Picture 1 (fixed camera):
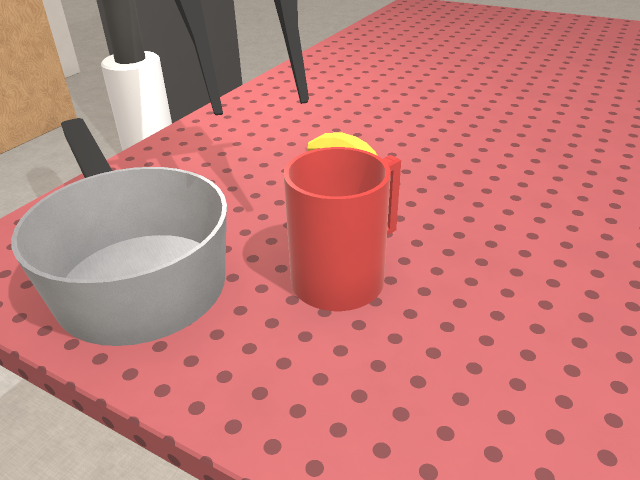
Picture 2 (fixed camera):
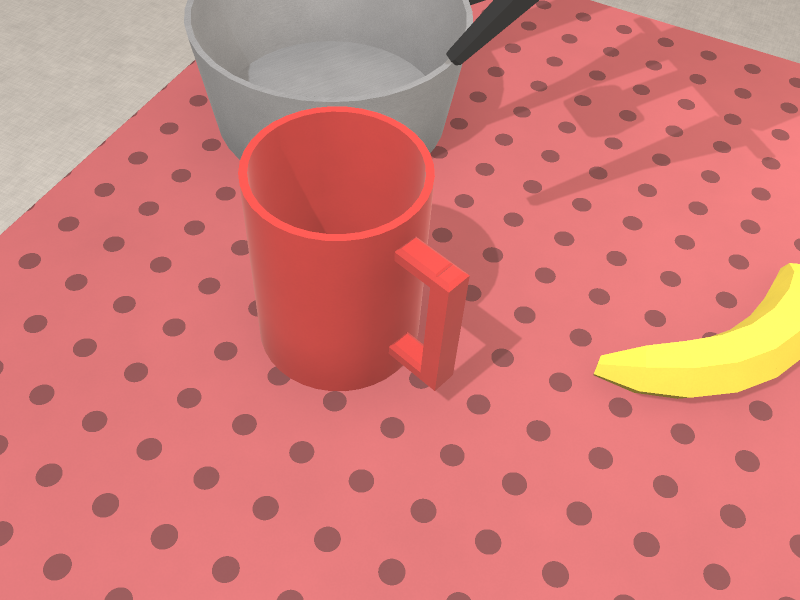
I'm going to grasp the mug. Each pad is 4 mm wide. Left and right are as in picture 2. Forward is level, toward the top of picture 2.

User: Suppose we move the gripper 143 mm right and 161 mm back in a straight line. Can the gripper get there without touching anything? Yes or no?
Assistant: Yes
